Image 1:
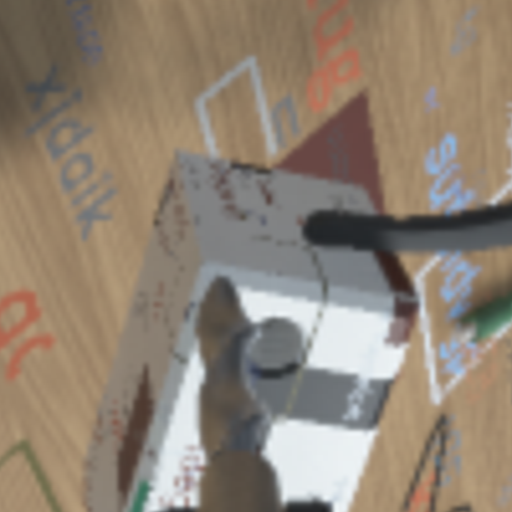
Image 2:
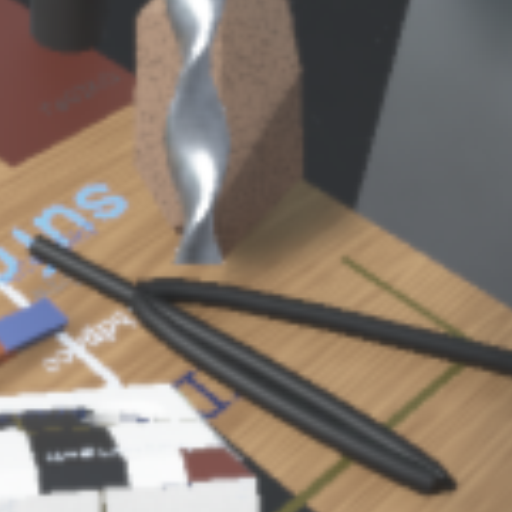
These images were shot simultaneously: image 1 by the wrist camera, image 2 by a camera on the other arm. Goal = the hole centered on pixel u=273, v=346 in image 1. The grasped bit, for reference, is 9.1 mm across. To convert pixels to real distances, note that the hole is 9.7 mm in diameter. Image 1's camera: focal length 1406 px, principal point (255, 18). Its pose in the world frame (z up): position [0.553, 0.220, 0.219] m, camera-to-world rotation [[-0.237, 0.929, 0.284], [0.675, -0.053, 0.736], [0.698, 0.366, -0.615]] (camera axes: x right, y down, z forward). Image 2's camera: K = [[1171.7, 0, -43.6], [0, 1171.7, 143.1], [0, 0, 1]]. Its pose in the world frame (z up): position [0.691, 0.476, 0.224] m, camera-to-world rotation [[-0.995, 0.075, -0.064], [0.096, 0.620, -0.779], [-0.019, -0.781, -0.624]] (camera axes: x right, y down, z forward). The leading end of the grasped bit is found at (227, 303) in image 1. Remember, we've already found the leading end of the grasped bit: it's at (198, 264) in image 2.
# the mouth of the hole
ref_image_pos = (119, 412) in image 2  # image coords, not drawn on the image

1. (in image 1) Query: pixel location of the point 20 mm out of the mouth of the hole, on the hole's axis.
(296, 421)

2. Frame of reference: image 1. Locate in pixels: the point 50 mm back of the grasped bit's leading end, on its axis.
(239, 494)

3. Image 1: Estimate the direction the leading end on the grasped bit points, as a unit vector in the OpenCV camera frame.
[-0.05, -0.21, 0.98]

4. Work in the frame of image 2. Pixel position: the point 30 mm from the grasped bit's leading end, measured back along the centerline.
(195, 52)

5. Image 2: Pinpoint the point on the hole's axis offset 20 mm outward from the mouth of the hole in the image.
(108, 256)

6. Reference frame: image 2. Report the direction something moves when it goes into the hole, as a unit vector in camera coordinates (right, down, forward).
[0.07, 1.00, 0.03]

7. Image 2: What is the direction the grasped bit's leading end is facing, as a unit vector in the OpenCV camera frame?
[-0.01, 0.99, -0.11]

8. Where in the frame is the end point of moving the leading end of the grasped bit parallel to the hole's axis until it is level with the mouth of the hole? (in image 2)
(206, 378)

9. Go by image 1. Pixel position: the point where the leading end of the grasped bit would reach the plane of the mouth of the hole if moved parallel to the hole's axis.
(213, 249)

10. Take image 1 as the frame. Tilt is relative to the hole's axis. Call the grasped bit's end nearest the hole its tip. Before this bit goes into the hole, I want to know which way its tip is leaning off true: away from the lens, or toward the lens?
Away from the lens

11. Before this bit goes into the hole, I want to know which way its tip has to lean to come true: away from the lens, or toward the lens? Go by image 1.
Toward the lens

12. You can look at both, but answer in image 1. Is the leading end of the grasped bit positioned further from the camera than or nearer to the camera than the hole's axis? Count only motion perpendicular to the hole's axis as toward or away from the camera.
Nearer

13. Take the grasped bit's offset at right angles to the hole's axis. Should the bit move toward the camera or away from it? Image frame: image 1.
away

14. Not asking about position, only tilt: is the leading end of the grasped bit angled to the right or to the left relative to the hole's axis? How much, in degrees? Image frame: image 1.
Right, 4°

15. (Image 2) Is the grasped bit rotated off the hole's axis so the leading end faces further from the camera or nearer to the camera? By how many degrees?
Nearer, 8°
